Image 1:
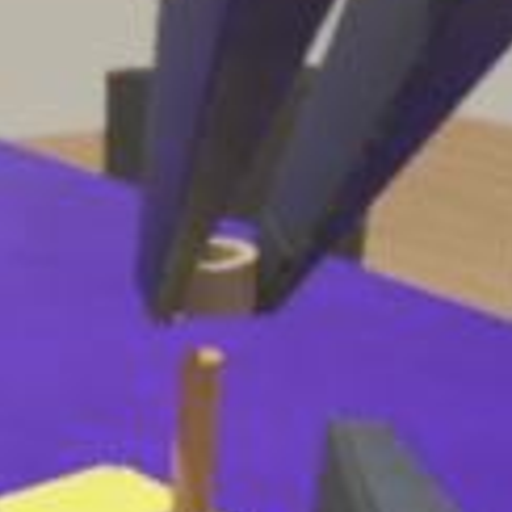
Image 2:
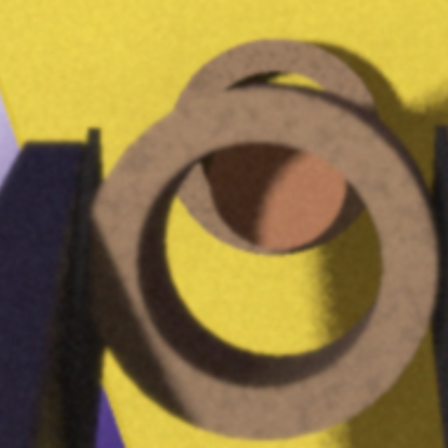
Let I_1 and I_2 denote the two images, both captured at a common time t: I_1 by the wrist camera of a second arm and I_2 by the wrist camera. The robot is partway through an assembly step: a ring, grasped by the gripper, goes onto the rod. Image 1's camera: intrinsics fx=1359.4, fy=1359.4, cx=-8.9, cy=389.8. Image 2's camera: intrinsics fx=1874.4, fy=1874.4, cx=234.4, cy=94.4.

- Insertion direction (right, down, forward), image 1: [-0.01, 0.93, 0.36]
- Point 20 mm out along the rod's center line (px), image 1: (205, 276)
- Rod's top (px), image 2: (277, 180)
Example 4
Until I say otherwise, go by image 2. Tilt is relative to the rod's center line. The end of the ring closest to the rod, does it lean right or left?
It leans right.
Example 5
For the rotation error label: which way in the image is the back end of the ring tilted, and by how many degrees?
Left, 6°
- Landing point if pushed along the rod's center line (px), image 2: (276, 223)
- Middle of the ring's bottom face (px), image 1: (209, 303)
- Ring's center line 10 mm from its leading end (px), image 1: (208, 264)
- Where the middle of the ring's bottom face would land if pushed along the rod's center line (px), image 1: (205, 359)
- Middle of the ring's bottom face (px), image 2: (277, 242)
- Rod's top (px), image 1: (200, 355)
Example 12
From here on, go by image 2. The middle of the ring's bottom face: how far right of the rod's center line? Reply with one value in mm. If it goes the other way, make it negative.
0
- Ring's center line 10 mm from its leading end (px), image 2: (262, 260)
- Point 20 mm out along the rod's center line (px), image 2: (278, 202)
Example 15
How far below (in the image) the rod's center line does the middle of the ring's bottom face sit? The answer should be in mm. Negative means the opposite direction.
3
